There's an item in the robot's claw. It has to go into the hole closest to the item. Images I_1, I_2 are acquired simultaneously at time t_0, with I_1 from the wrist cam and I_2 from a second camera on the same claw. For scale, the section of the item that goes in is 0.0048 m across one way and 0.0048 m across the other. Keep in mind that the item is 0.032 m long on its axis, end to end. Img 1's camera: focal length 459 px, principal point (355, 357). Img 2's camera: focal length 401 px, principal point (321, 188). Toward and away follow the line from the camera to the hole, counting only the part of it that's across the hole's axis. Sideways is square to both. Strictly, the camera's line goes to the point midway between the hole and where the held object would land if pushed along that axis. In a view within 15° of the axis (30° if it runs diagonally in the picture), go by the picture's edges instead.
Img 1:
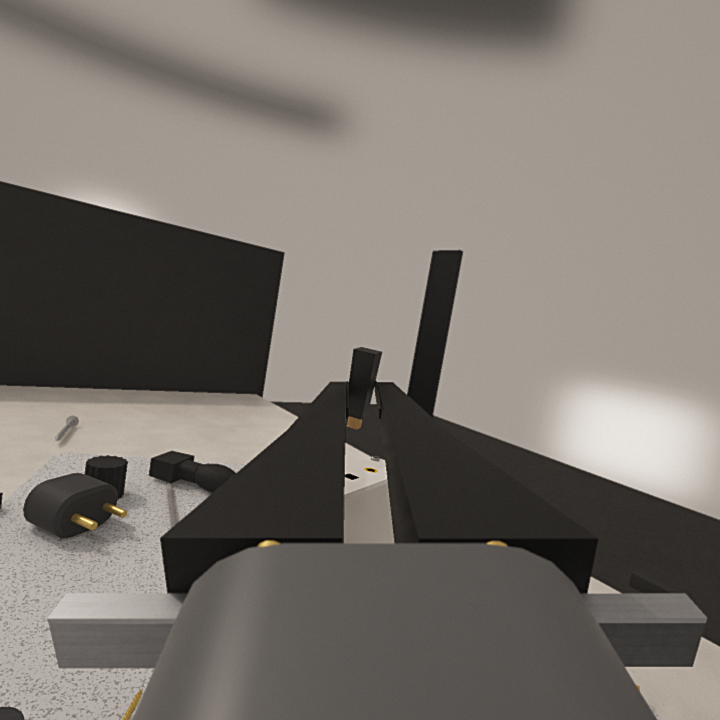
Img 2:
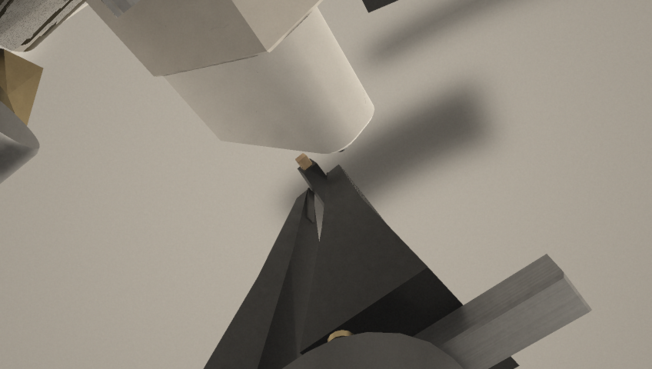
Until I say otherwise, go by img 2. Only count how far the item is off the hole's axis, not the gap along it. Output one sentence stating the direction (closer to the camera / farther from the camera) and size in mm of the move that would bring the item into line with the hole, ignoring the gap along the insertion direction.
Move it 1.9 mm closer to the camera.

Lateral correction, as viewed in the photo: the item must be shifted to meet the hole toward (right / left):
Left

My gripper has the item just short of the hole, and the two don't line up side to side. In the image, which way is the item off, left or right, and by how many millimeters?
Right, 2.5 mm
